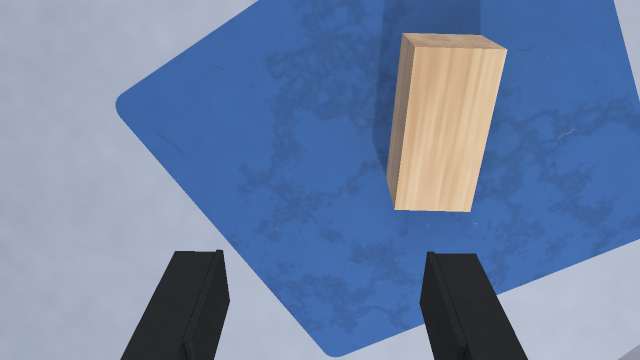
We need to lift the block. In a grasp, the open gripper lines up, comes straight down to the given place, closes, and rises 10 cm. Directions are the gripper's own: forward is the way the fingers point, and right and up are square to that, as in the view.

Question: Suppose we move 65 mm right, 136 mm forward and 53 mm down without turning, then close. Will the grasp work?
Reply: Yes

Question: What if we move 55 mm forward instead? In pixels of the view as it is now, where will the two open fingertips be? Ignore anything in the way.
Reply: (254, 186) and (396, 187)

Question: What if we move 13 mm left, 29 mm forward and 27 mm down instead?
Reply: (216, 279) and (367, 281)

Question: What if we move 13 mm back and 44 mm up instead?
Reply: (194, 166) and (457, 168)

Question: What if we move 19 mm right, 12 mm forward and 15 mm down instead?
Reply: (294, 287) and (467, 289)

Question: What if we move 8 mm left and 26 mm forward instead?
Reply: (220, 225) and (385, 227)

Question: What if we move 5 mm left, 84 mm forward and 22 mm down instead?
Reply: (256, 196) and (374, 197)
